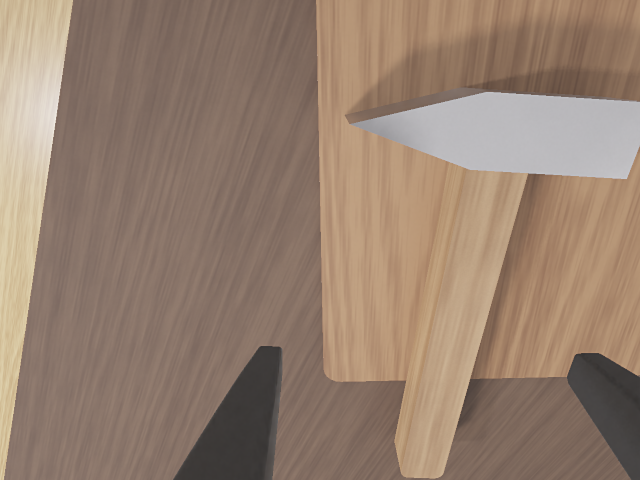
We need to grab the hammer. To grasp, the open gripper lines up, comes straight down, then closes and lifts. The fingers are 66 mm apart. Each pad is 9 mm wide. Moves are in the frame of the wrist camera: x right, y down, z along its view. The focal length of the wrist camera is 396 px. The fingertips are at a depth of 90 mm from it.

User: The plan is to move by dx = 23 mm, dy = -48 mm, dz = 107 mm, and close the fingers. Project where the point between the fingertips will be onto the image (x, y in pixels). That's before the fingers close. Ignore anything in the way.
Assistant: [416, 199]

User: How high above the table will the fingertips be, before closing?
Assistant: 6 mm

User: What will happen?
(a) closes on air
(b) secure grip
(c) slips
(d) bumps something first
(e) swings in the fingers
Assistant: d
